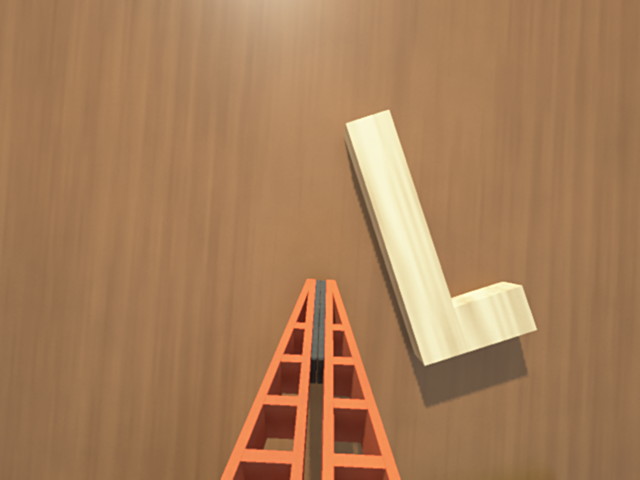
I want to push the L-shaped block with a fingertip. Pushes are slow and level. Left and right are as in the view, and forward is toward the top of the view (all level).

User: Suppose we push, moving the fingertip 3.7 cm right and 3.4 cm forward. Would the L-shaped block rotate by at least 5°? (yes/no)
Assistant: yes

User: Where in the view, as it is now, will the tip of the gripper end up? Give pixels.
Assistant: (402, 217)

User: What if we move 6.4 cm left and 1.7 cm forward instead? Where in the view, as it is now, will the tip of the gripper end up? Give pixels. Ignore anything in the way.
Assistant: (179, 254)

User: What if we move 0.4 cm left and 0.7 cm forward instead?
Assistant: (312, 276)
